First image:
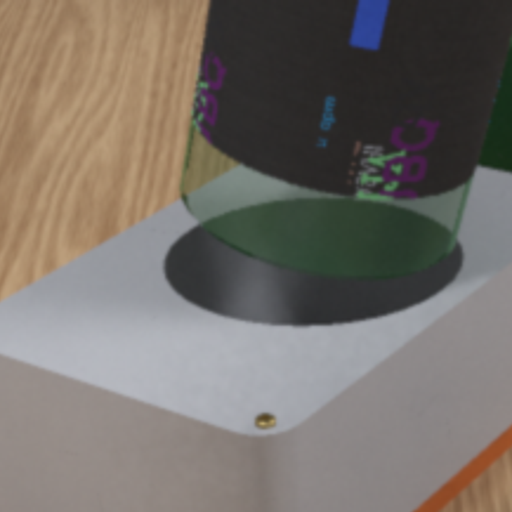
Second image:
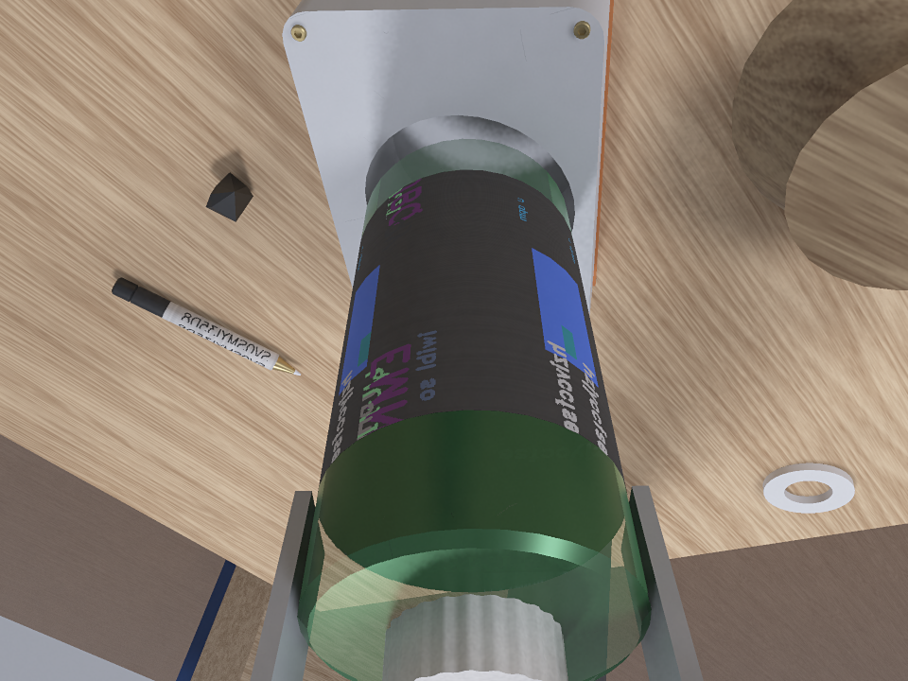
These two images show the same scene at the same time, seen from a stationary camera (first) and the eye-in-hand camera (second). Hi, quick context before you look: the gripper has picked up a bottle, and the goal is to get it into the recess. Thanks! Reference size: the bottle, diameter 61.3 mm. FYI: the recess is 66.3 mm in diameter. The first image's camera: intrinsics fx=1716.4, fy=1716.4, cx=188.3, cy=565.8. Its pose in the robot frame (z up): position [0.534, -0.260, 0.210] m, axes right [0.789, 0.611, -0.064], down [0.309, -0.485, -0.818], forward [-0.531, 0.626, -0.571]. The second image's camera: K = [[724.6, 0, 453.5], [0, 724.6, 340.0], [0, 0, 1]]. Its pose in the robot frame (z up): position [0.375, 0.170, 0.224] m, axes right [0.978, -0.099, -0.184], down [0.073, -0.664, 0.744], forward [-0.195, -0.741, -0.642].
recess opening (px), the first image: (312, 257)
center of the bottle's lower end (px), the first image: (316, 216)
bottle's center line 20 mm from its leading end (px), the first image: (335, 130)
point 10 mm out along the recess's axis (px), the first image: (311, 215)
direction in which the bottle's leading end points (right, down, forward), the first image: [-0.15, 0.79, 0.59]
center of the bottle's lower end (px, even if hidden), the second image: (466, 229)
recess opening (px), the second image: (467, 209)
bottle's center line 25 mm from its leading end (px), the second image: (467, 279)
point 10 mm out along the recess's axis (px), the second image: (462, 230)
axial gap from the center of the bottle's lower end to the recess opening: 9.8 mm
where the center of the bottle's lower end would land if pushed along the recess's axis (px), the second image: (471, 209)
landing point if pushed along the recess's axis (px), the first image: (317, 257)

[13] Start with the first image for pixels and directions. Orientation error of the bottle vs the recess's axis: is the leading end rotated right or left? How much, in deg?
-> 13° left

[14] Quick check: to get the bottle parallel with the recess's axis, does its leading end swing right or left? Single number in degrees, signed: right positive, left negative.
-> 13

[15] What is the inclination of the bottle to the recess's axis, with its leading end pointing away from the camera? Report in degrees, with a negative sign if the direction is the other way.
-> 1
